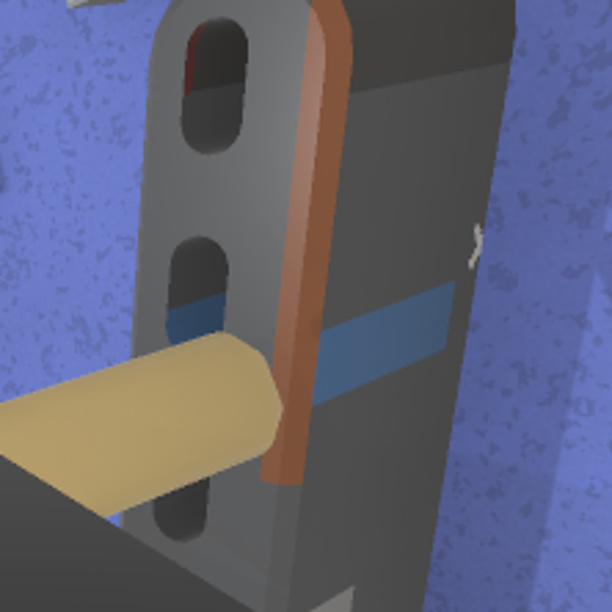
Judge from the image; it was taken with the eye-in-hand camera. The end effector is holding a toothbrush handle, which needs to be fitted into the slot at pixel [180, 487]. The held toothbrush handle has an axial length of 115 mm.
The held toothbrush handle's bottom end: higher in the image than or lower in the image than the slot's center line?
Higher

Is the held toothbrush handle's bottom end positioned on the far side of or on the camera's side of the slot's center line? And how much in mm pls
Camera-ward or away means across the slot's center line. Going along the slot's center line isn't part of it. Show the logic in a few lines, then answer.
Leading end at [258, 385], slot at [180, 487]
Gap along the axis ≈ 9.4 mm
Pushed straight in, it lands at [305, 367]
Its miss has a component of 165.3 px towards the camera
Scale that way ≈ 7.54 px/mm
Offset = 165.3 / 7.54 = 21.9 mm
So: 21.9 mm to the camera's side

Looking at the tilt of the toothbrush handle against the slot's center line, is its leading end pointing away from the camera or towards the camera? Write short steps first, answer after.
If it were straight, the toothbrush handle would be seen about 33° from end-on
It's seen about 38° from end-on
Its tail end leans 38 - 33 = 5° away from the camera, so its leading end points towards the camera
So: Towards

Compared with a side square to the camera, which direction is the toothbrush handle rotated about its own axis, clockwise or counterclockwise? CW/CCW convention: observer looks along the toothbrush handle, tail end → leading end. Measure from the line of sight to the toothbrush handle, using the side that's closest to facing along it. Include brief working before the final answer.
Across its leading end, its midline runs from [245, 349] to [272, 422]
Square to the camera, that would run from [243, 350] to [273, 421]
So it's rolled about 3° clockwise
So: Clockwise

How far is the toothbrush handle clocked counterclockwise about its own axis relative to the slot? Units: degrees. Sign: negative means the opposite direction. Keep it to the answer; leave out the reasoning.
+28

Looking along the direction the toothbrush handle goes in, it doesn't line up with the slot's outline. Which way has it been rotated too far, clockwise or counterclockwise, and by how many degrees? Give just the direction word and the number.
counterclockwise 28
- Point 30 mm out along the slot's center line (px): [24, 558]
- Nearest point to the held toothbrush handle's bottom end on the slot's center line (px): [135, 507]
